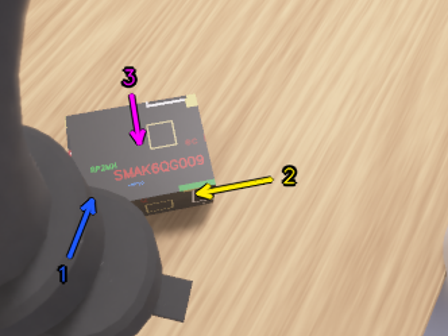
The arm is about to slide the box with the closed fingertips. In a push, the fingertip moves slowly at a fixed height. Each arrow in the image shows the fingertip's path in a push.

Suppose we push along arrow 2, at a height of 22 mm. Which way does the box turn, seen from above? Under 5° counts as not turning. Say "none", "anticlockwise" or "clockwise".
clockwise
